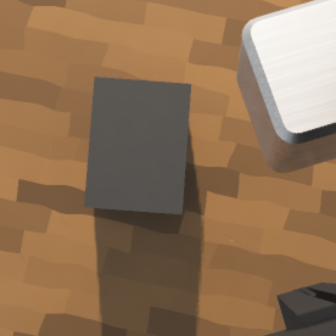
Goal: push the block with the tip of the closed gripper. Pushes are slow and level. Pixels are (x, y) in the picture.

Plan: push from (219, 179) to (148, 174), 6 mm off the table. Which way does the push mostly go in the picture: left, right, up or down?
left

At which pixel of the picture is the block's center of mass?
(138, 149)

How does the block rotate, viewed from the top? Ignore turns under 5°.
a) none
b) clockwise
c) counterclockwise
b
